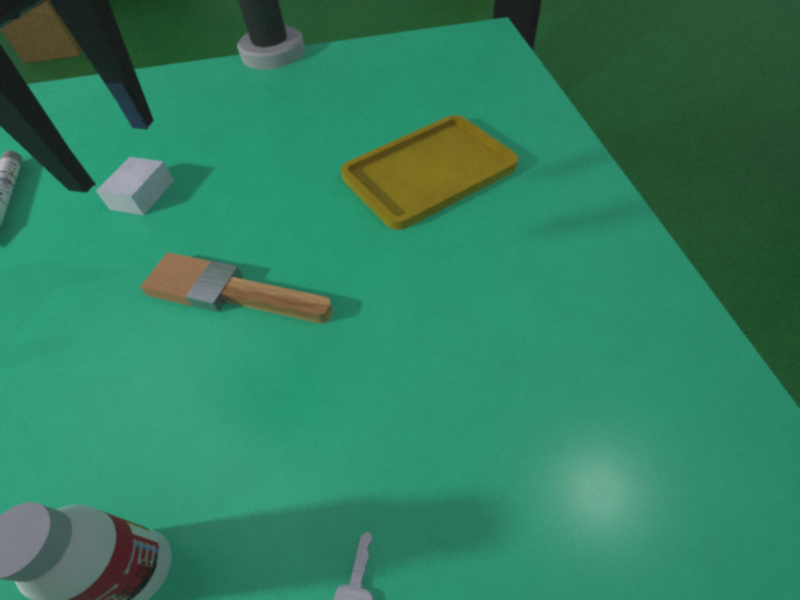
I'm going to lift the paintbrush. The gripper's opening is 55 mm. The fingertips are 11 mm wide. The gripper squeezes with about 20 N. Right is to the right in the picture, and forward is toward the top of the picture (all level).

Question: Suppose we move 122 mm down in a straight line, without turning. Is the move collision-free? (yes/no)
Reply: yes
